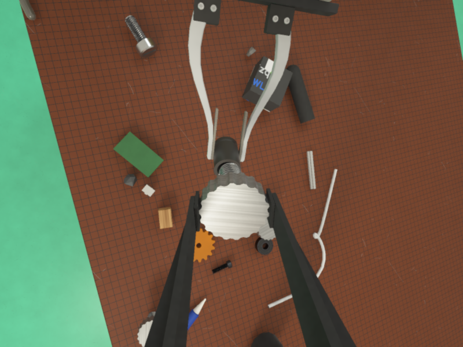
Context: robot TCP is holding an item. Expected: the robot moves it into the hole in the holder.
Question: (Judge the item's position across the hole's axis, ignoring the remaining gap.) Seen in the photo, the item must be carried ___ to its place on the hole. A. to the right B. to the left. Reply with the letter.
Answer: B
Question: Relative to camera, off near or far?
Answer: Near
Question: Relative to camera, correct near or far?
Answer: Far
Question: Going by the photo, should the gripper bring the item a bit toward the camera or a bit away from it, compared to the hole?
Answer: A bit away from the camera, 11.6 mm.
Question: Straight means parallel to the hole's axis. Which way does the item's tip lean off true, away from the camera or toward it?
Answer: Away
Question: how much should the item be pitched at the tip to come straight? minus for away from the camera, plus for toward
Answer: +13.0°
